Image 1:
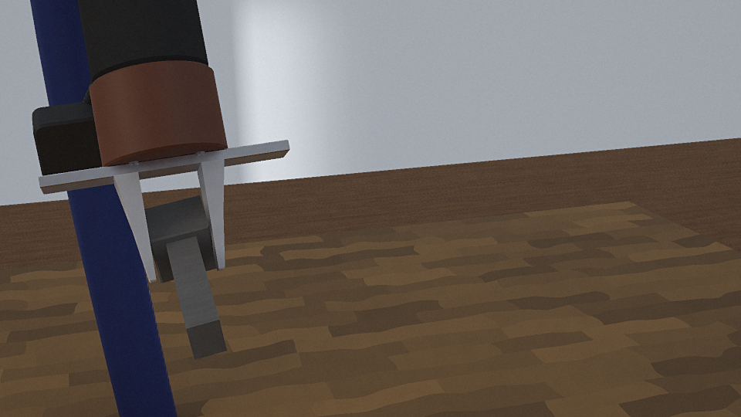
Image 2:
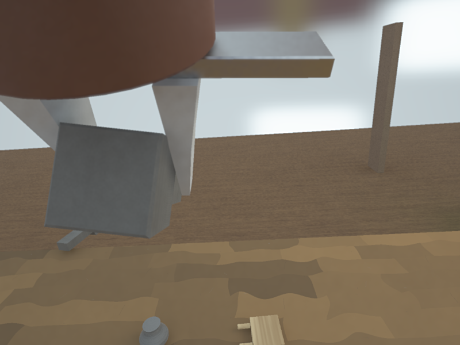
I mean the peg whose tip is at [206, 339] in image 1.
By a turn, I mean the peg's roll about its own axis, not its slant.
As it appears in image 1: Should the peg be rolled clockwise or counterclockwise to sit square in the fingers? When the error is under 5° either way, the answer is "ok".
clockwise
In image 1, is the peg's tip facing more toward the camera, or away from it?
toward
